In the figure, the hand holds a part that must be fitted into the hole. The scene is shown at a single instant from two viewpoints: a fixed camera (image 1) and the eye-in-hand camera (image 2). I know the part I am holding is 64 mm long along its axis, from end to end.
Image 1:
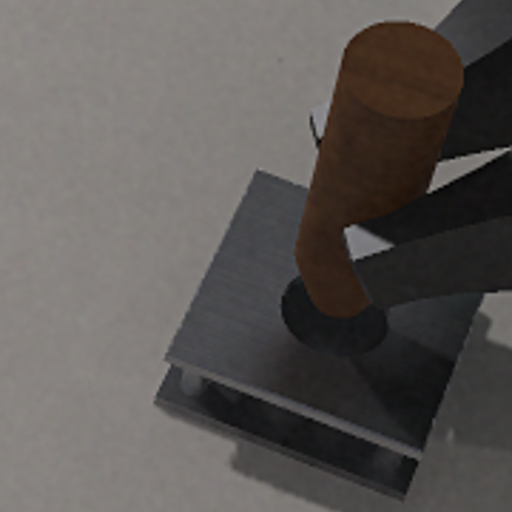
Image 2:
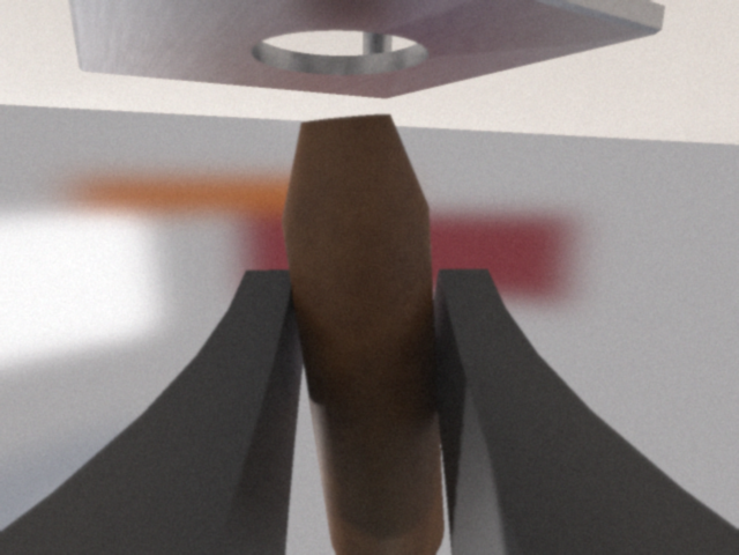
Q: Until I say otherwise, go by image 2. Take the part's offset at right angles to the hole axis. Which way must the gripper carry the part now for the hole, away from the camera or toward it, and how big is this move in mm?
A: Toward the camera, 0.9 mm.

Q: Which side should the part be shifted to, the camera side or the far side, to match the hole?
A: The camera side, 0.9 mm.

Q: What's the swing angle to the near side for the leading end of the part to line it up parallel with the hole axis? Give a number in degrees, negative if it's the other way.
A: -4

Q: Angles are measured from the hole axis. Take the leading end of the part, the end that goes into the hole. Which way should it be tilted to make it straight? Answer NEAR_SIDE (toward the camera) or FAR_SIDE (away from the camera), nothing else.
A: FAR_SIDE

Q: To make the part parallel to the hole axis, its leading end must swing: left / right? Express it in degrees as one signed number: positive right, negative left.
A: +5

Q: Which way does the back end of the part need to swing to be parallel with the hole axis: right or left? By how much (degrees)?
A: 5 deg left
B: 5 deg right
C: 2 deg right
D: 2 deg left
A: A
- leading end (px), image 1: [339, 291]
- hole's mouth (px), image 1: [335, 311]
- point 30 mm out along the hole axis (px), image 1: [371, 205]
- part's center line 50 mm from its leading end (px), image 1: [387, 122]
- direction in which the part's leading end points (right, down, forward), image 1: [-0.04, 0.49, 0.87]
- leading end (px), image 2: [346, 118]
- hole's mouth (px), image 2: [340, 57]
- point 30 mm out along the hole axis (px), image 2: [345, 304]
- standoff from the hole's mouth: 6.6 mm
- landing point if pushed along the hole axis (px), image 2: [345, 58]
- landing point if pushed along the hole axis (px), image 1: [331, 314]

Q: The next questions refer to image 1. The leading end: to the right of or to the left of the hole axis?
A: left

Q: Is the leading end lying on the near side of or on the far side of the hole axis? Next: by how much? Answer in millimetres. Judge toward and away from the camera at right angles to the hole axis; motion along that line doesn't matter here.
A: near side, 0.8 mm

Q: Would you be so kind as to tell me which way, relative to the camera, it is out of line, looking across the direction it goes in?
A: Toward the camera
